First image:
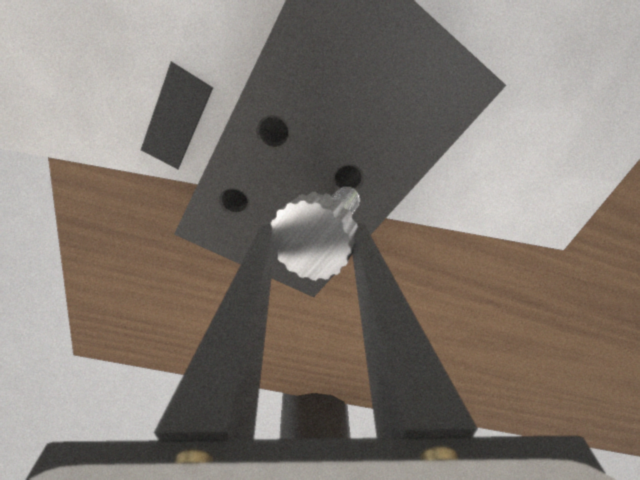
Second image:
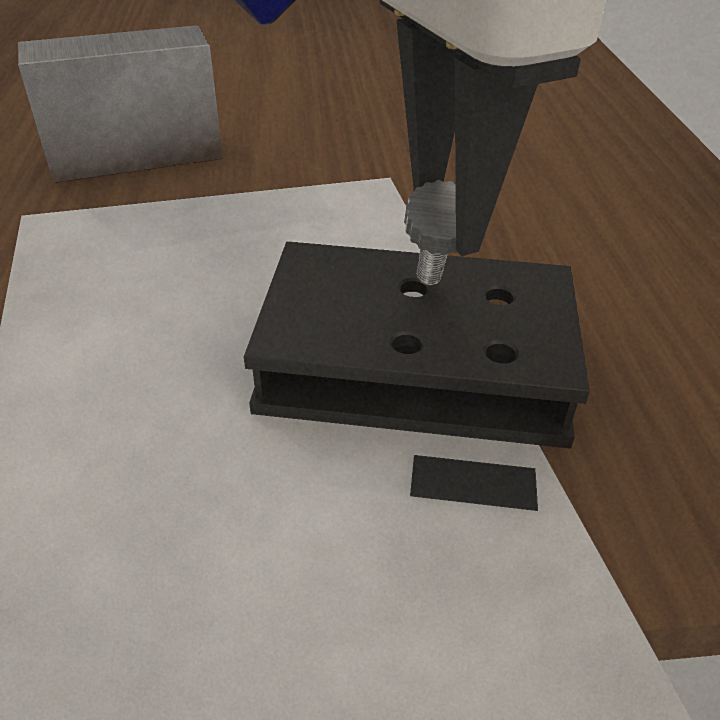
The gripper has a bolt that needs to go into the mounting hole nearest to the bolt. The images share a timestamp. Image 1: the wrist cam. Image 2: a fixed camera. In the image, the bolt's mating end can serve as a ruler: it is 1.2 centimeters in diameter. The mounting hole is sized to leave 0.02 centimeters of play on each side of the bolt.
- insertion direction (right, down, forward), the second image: [-0.02, 0.74, 0.67]
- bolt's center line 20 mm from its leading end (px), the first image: (334, 213)
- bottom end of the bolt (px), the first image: (347, 198)
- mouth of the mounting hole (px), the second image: (413, 287)
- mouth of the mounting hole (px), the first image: (348, 179)
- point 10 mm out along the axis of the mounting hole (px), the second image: (415, 269)
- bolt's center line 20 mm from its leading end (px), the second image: (434, 250)
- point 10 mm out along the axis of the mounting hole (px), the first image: (350, 189)
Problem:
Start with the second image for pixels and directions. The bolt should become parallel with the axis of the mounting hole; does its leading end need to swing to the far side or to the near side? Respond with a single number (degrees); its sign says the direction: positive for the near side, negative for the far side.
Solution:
23.1
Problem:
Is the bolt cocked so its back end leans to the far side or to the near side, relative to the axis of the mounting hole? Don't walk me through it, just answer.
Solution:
near side
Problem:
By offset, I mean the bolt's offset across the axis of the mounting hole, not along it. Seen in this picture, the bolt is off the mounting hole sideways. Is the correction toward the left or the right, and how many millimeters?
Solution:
Toward the left, 6.3 mm
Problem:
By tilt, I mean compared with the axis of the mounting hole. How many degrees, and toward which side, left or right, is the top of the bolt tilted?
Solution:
3.0 degrees, right
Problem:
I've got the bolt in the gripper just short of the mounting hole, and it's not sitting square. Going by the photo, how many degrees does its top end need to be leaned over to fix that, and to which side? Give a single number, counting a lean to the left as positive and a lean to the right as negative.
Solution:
3.0°
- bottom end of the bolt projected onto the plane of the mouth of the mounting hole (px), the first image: (346, 193)
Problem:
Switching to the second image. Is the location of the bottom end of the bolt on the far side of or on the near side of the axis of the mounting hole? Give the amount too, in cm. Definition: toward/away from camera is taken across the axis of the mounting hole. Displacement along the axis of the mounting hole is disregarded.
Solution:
0.35 cm to the far side
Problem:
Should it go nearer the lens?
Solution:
Yes
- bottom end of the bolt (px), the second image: (429, 274)
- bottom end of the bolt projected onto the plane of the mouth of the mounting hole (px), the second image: (428, 283)
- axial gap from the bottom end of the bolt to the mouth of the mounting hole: 0.52 cm
